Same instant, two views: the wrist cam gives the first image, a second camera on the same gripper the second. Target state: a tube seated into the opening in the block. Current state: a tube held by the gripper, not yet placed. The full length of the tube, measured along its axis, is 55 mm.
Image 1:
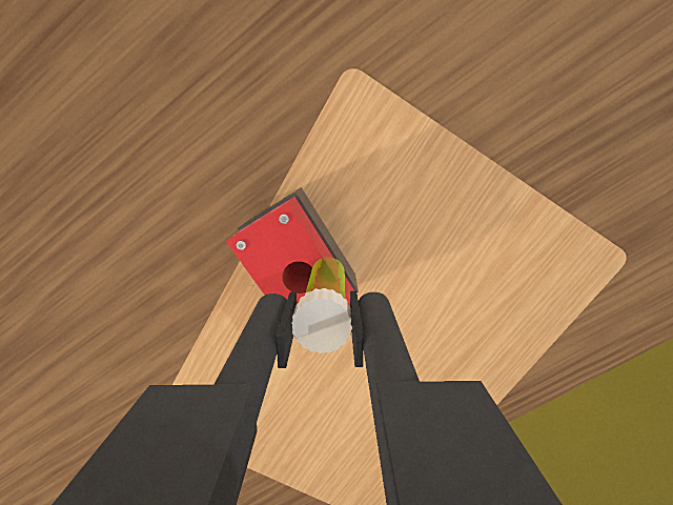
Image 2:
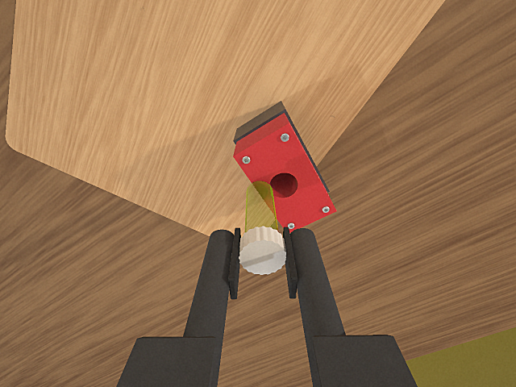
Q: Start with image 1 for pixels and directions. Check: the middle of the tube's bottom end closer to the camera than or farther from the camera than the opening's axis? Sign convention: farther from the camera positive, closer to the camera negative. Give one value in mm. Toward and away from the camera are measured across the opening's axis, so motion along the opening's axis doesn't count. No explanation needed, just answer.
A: -6.1
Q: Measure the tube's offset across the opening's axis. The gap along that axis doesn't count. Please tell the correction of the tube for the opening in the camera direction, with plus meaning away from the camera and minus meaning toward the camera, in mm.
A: +6.1 mm
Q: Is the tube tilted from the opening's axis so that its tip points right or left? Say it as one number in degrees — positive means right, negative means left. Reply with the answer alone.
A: 1
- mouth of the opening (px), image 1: (299, 277)
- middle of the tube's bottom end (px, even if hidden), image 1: (328, 272)
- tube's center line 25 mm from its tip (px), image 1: (325, 291)
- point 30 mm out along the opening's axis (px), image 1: (291, 303)
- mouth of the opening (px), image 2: (283, 185)
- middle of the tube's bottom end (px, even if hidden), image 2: (259, 191)
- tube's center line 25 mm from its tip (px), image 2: (260, 216)
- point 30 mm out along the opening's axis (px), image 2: (289, 213)
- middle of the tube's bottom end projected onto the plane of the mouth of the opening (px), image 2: (259, 190)
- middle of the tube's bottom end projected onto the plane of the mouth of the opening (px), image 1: (328, 271)
